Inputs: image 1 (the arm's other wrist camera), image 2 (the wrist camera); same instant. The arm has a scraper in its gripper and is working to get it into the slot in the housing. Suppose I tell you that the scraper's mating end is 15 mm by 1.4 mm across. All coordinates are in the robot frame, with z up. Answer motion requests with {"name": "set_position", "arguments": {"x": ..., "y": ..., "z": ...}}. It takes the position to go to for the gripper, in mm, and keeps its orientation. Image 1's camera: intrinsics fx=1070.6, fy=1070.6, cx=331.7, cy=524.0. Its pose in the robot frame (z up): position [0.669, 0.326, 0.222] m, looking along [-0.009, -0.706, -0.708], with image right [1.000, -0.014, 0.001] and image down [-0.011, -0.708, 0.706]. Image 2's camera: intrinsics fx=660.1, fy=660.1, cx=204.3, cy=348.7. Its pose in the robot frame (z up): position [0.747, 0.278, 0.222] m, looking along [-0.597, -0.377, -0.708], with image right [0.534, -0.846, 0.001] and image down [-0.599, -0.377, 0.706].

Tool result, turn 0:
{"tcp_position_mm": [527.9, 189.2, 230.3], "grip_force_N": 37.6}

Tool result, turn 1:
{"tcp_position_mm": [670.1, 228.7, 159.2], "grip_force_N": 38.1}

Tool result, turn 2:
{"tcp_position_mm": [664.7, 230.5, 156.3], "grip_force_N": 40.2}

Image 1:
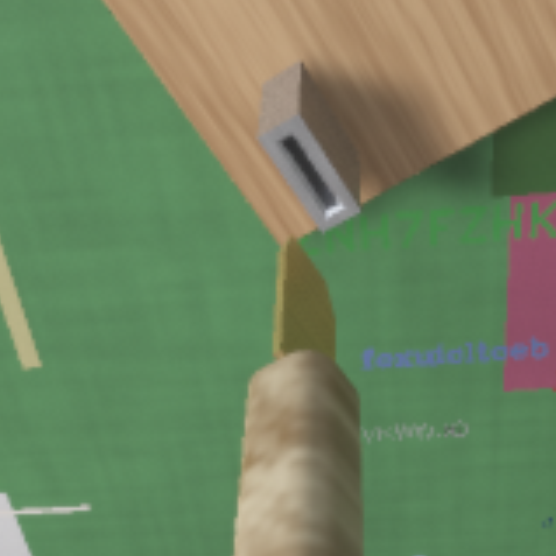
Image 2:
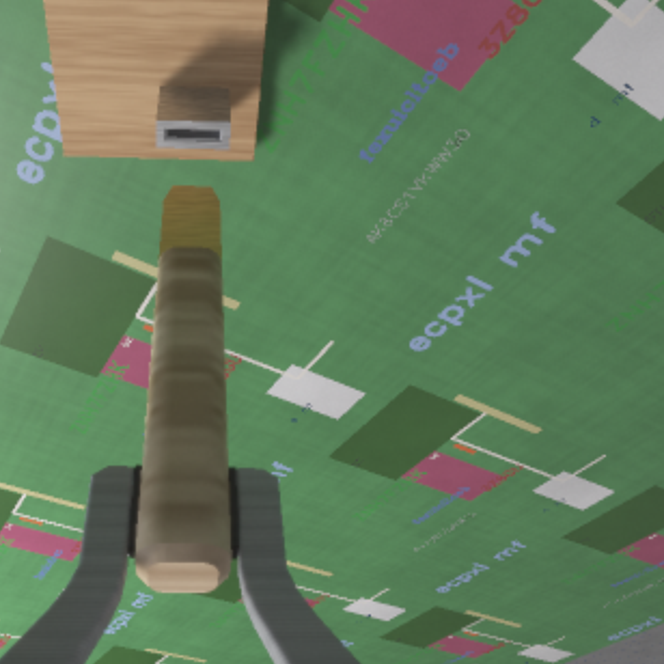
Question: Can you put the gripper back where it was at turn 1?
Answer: {"name": "set_position", "arguments": {"x": 670.1, "y": 228.7, "z": 159.2}}

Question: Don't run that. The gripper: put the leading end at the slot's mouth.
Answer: {"name": "set_position", "arguments": {"x": 664.7, "y": 230.5, "z": 126.6}}
